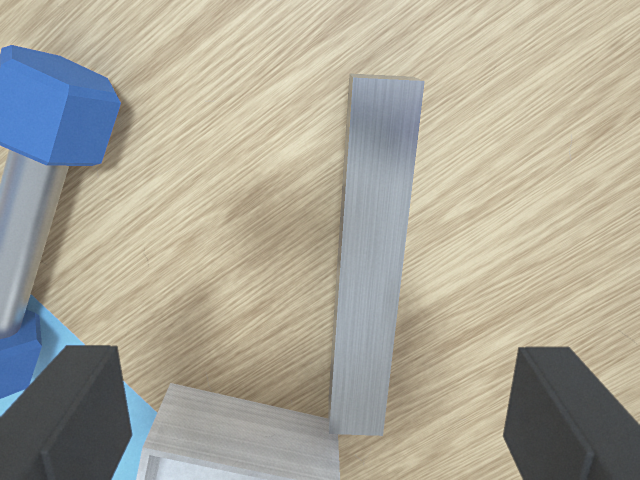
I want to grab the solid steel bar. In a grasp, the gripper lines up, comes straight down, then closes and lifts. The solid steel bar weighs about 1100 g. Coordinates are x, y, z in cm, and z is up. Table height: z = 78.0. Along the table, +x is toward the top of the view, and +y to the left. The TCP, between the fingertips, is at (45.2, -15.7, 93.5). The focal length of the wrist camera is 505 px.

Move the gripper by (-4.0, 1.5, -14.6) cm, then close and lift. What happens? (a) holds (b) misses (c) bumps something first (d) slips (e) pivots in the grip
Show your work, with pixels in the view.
Open fingertips: (210, 269) and (370, 270)
Their height above the table: 0.8 cm
Way in: a finger hits the solid steel bar at (376, 264).
Answer: c
